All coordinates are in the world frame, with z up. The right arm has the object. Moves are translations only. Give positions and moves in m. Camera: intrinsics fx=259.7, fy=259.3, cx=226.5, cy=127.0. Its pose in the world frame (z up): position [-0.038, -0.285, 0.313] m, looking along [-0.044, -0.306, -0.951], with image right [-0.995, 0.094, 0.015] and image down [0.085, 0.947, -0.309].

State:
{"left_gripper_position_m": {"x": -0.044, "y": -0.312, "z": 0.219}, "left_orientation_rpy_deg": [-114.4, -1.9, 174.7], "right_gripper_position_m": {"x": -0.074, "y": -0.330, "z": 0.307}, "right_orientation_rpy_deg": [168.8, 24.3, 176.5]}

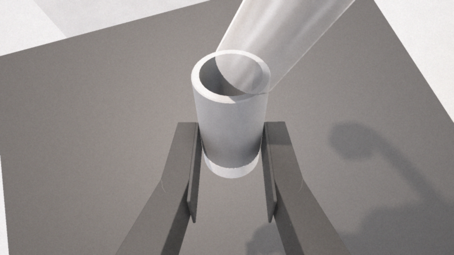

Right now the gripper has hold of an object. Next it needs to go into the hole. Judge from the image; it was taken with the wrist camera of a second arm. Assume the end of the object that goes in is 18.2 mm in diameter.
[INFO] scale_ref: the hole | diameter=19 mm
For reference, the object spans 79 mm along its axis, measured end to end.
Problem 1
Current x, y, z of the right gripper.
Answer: {"x": -0.074, "y": -0.330, "z": 0.307}
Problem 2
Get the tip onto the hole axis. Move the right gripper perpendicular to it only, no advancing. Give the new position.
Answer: {"x": -0.071, "y": -0.334, "z": 0.305}
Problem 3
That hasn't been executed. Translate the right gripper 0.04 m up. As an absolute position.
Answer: {"x": -0.074, "y": -0.330, "z": 0.347}
